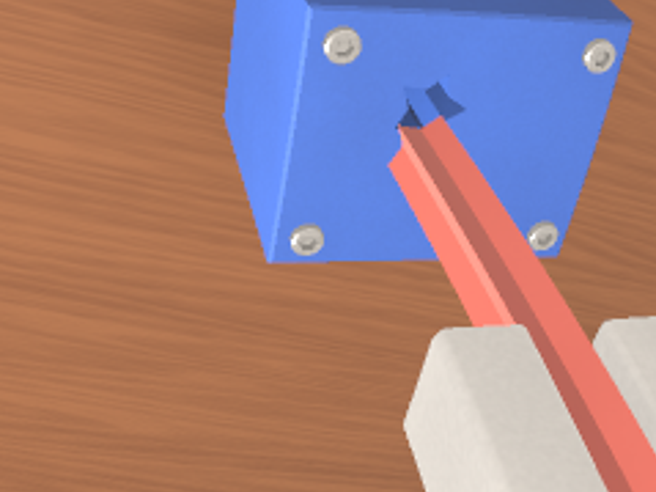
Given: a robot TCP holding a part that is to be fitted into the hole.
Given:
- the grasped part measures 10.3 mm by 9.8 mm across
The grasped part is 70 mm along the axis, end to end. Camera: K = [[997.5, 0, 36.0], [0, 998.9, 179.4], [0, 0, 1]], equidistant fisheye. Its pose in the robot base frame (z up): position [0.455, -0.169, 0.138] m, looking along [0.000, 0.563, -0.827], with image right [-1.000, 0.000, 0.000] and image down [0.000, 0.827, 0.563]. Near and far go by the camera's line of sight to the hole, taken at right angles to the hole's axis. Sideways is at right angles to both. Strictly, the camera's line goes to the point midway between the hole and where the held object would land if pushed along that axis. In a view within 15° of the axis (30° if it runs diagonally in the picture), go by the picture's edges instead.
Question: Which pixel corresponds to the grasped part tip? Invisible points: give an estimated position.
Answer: (420, 145)
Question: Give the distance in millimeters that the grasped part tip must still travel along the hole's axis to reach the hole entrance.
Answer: 9.9 mm
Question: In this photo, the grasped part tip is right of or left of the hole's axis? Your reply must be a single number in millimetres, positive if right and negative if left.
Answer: -3.9
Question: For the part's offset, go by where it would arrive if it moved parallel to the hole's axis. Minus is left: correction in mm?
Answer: 3.9 mm
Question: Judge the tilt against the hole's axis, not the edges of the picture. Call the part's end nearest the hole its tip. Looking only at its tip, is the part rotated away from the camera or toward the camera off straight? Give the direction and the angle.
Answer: Away from the camera, 2°
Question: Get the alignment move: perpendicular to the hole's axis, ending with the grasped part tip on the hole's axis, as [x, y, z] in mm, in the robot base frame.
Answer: [-4.9, -0.1, 0.0]
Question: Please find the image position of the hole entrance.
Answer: (429, 108)
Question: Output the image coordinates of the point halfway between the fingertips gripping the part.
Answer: (541, 366)
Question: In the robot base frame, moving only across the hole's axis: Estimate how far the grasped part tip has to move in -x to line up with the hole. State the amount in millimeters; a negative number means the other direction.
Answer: 4.9
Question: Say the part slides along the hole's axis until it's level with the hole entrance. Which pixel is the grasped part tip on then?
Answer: (399, 109)
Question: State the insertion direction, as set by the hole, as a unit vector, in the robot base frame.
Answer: [0.00, 0.00, -1.00]
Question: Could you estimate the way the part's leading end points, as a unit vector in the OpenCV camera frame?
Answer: [0.00, -0.53, 0.85]
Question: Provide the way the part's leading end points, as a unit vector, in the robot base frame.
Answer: [0.00, 0.04, -1.00]
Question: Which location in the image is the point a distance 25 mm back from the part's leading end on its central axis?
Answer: (484, 250)
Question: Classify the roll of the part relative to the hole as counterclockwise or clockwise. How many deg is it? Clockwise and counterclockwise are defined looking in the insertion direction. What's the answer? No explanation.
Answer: clockwise, 3°
